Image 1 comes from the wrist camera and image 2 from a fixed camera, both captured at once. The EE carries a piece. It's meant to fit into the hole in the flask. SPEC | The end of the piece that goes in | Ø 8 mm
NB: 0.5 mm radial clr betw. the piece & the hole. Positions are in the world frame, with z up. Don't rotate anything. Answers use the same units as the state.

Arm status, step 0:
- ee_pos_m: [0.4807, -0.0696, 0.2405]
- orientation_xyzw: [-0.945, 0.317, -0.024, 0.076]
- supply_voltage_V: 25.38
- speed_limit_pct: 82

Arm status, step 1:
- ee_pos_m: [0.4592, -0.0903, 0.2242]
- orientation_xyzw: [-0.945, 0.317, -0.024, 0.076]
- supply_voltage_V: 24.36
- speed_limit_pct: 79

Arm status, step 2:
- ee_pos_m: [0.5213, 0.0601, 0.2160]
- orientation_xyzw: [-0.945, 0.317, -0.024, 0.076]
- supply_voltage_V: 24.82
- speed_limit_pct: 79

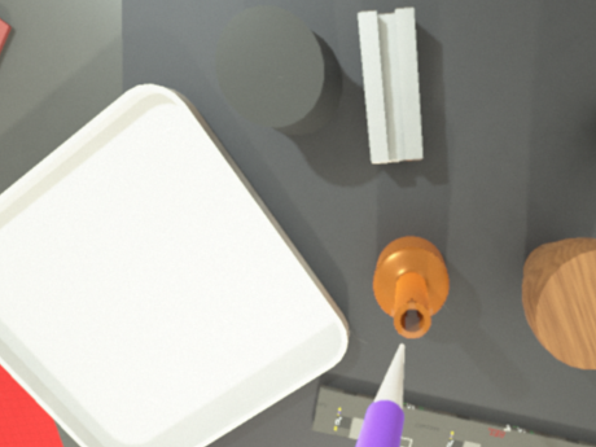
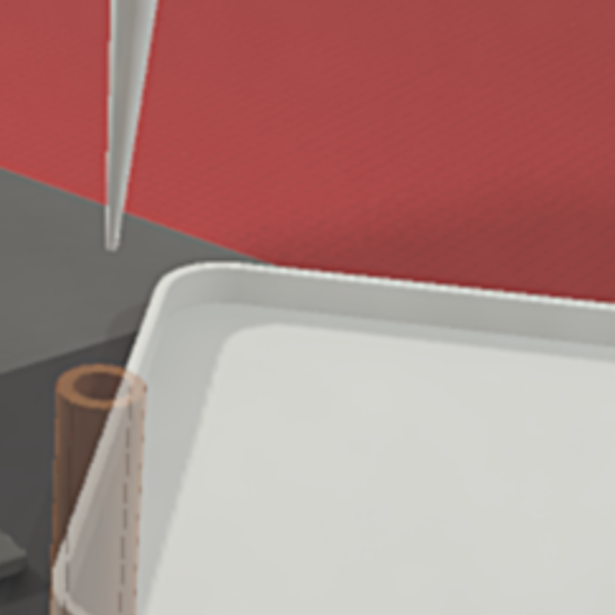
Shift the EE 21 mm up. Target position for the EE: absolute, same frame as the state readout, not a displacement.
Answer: [0.5213, 0.0601, 0.2370]
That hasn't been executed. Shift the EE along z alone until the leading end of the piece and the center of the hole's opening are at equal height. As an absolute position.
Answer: [0.5213, 0.0601, 0.1945]
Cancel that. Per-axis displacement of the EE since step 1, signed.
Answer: [0.0621, 0.1504, -0.0082]
